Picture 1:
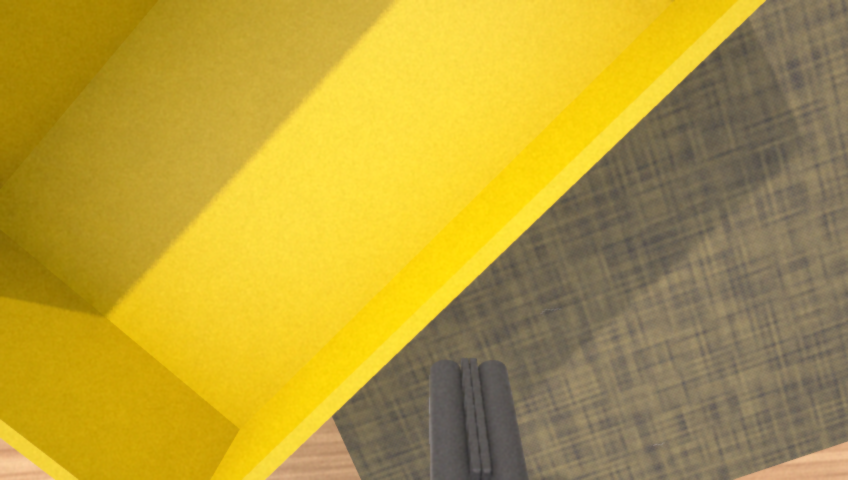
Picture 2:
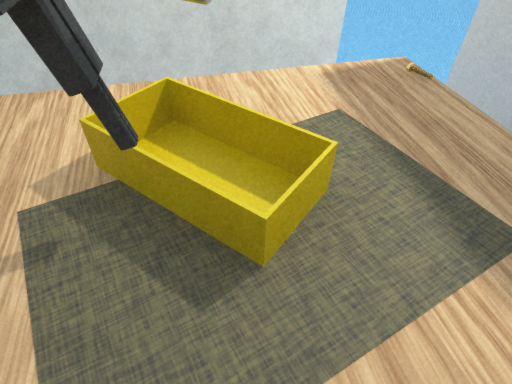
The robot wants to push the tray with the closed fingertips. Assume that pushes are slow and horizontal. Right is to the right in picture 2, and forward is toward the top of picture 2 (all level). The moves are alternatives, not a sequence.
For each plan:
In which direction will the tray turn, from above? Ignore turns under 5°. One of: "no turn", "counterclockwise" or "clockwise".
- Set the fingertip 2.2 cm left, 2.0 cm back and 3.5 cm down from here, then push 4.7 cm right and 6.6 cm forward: clockwise
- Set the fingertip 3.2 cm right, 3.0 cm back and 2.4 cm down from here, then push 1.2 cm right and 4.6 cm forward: no turn
